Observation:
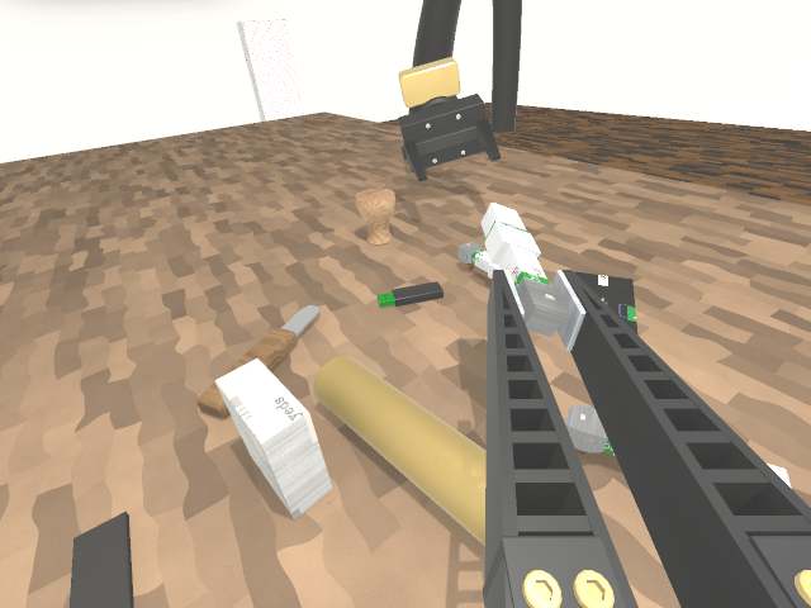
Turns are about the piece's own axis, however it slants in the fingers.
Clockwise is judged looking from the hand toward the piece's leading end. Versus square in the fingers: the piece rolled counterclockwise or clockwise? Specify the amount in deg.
20° clockwise
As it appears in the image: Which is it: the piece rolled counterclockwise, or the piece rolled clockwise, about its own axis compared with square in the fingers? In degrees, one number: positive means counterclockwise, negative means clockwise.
-20
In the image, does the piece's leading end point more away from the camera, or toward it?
Away
